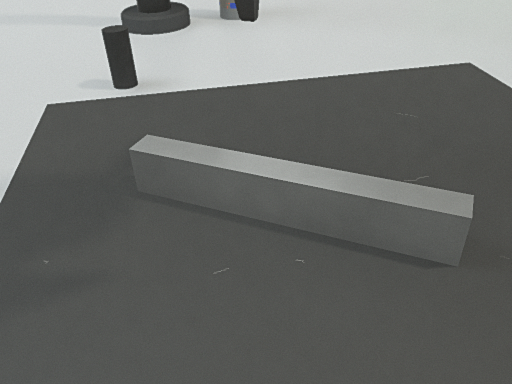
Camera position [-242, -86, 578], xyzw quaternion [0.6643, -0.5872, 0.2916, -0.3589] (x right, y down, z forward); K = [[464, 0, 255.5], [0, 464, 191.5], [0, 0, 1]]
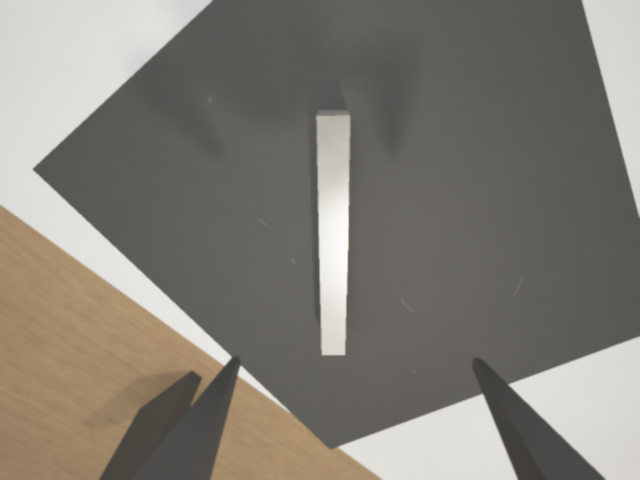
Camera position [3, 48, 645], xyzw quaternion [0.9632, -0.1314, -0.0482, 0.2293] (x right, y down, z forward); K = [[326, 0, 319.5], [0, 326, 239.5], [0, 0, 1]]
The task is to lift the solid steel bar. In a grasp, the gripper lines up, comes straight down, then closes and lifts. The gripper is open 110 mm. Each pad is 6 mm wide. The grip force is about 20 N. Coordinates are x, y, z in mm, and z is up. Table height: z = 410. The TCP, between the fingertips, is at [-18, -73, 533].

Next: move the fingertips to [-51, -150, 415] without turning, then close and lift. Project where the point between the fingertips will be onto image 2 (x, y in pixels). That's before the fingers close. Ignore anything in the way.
[331, 325]

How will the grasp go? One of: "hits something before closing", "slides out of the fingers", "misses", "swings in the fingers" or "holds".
swings in the fingers
